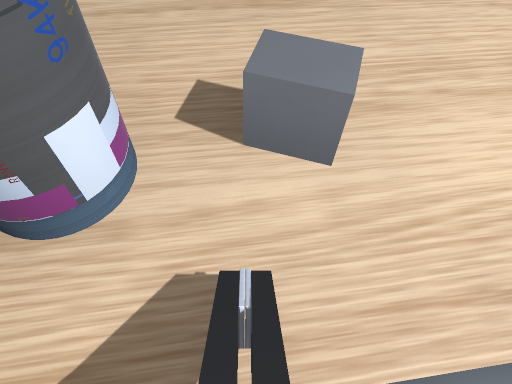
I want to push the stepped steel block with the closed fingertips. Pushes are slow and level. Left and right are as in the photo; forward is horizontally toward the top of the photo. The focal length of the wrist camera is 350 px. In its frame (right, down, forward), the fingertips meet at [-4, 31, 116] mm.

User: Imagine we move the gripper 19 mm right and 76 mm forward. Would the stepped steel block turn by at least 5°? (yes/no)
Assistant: no

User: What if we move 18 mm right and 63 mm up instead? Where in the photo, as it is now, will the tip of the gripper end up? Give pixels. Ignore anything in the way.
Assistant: [342, 172]
